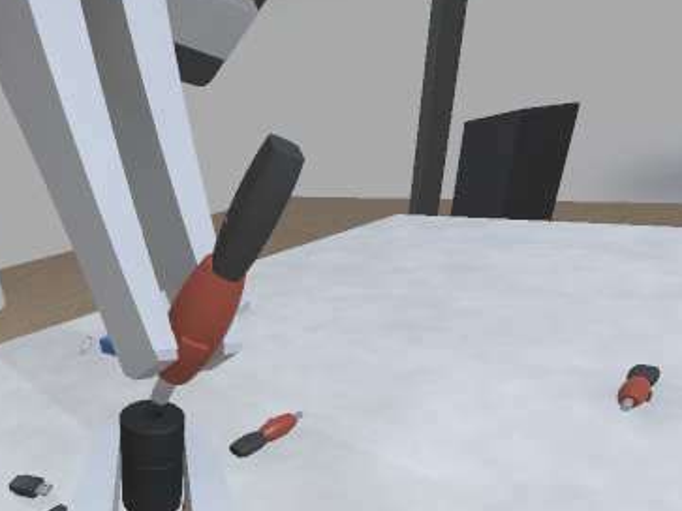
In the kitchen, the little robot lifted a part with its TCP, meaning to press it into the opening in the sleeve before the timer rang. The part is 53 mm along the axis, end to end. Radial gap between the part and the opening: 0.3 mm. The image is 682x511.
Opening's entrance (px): [152, 414]
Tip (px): [159, 398]
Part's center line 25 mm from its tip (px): [206, 305]
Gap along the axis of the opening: 3 mm
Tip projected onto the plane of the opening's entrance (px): [158, 409]
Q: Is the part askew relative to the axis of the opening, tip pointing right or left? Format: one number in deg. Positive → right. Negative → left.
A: -19
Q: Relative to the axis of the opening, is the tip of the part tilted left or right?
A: Left
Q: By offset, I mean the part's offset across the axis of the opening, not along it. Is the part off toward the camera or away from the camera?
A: away from the camera
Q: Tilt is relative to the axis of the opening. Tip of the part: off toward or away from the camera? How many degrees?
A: Away, 15°
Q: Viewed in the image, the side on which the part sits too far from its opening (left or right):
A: Right
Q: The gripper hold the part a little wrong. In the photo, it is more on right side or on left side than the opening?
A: Right side
